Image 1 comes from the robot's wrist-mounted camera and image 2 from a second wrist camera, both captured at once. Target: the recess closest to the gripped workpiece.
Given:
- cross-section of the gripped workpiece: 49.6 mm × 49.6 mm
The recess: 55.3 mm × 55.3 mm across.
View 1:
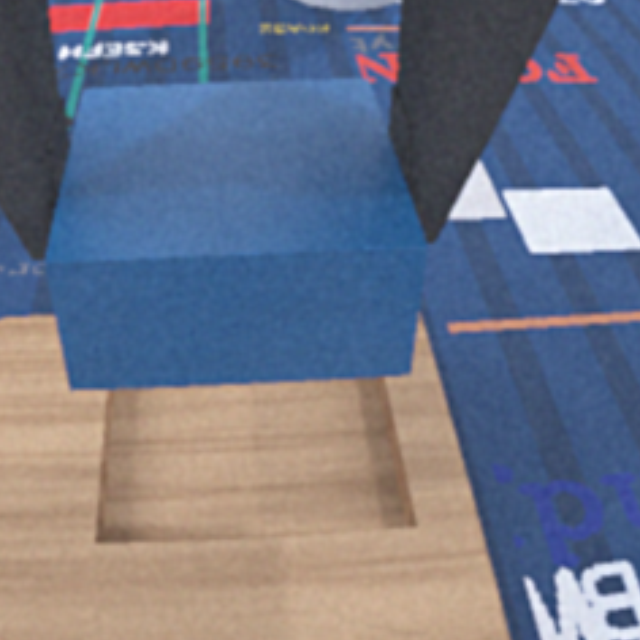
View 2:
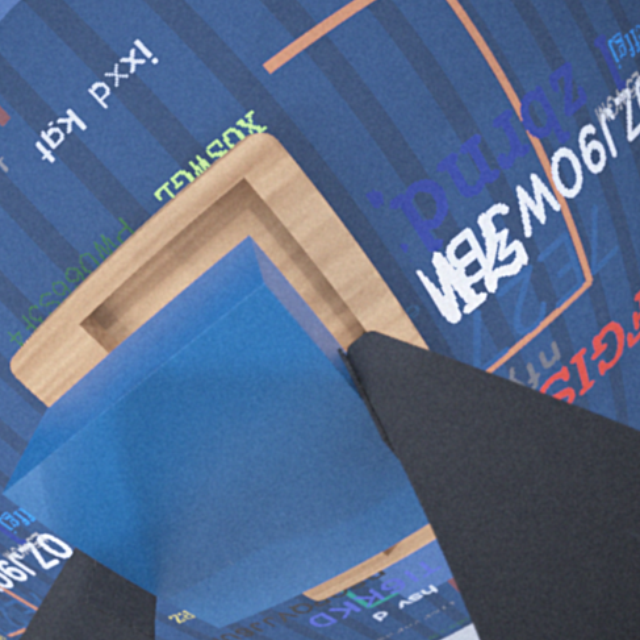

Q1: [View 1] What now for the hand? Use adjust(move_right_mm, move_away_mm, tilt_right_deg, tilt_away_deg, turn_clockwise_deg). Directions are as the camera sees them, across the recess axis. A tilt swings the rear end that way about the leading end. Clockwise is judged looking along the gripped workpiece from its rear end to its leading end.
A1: adjust(1.8, 0.9, 0, 0, 0)

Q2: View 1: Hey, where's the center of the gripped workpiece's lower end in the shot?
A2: (234, 278)

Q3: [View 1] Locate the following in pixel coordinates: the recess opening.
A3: (248, 419)

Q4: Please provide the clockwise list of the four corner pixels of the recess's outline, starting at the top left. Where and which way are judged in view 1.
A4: (112, 329), (371, 318), (417, 526), (94, 543)

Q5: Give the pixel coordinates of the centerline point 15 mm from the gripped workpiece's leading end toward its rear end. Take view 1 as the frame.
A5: (232, 202)

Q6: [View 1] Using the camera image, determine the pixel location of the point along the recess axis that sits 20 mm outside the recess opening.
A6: (246, 342)

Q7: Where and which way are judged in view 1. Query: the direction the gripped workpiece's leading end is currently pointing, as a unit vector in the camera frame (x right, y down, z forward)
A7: [0.00, 0.79, 0.61]

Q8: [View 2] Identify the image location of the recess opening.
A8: (229, 334)

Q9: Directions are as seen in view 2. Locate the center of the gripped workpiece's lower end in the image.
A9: (230, 423)

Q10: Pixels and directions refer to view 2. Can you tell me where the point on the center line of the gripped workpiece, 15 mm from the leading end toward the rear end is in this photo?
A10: (233, 479)

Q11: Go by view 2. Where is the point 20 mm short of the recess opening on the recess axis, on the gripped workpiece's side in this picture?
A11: (232, 374)

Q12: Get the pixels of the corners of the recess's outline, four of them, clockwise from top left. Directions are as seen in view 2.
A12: (78, 324), (244, 177), (375, 343), (219, 453)

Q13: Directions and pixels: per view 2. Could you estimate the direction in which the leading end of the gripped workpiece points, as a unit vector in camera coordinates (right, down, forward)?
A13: [-0.03, -0.40, 0.92]

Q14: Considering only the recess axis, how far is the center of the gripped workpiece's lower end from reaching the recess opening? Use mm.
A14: 35 mm

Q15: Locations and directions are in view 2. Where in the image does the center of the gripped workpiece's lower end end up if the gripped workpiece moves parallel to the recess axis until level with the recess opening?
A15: (226, 340)

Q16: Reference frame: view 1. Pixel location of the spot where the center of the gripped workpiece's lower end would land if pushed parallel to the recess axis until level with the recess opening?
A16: (239, 423)
